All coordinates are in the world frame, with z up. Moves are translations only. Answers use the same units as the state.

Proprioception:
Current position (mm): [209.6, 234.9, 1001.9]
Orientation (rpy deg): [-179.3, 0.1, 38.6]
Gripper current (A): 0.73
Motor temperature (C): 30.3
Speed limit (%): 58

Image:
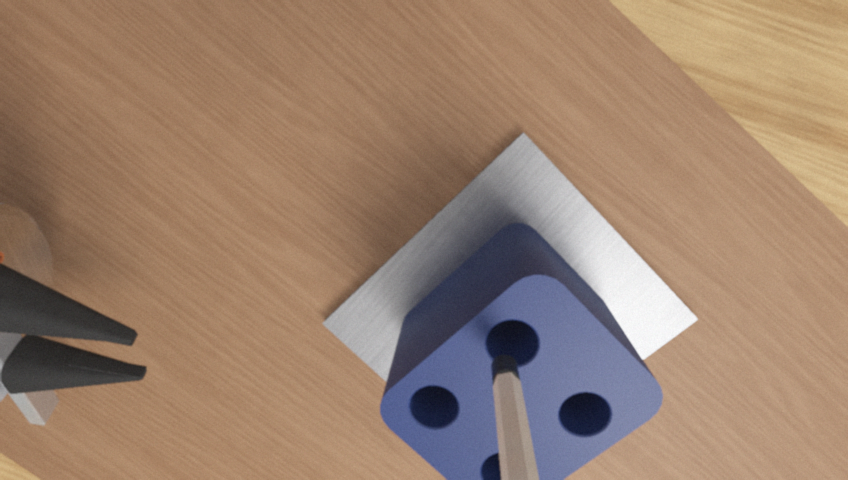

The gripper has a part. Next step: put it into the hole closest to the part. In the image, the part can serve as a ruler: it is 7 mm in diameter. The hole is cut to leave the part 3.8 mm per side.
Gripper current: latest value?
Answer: 0.73 A
